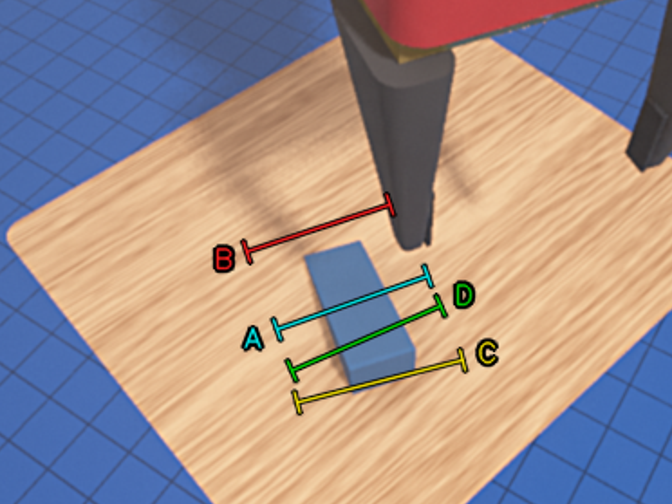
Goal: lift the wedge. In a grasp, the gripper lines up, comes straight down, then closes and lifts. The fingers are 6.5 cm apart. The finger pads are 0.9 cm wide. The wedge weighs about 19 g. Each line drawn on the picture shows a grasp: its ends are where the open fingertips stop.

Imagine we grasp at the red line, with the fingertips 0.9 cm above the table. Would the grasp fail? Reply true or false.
true
